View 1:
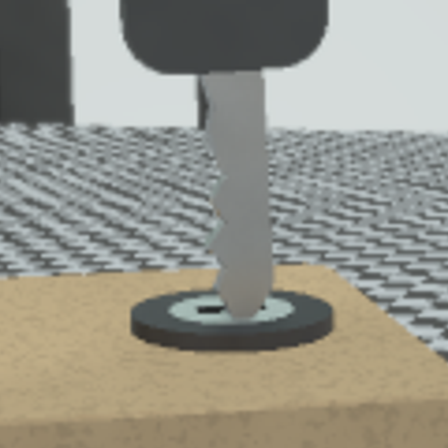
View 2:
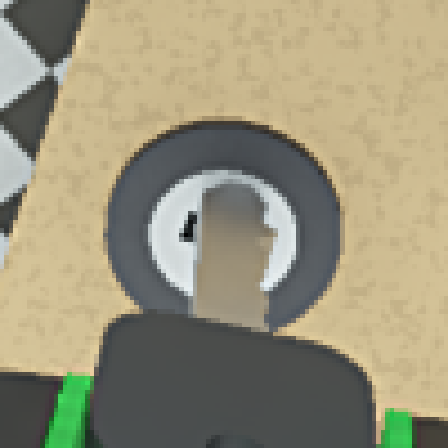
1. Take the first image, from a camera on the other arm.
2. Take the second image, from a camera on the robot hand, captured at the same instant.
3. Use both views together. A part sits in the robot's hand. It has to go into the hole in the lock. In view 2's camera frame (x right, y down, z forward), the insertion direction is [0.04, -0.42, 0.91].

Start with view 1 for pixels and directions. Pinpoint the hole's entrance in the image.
[231, 309]
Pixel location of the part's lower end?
[241, 316]
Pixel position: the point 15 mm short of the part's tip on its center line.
[233, 159]
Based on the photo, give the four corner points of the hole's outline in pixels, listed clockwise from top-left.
[194, 307], [263, 304], [268, 310], [198, 314]
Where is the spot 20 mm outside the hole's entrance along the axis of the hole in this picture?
[228, 104]
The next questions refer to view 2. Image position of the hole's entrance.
[223, 237]
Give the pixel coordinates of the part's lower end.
[237, 193]
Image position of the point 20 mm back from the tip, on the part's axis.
[235, 321]
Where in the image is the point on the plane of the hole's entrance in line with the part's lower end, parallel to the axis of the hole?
[237, 192]
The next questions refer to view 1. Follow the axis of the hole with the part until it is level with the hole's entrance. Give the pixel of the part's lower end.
[241, 319]
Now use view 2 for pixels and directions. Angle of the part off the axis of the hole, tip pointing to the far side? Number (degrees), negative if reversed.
-2
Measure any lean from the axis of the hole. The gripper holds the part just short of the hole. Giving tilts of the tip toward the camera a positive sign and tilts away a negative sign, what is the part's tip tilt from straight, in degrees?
+2°
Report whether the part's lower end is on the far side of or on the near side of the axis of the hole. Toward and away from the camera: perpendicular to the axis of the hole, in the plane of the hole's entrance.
near side
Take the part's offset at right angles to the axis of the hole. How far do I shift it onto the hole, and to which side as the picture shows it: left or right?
0.8 mm to the left
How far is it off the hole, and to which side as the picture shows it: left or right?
0.8 mm to the right
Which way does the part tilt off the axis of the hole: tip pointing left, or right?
left
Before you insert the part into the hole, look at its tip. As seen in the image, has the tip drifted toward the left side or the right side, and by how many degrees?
The left side, 2 degrees
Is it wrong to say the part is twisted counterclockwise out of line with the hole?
No
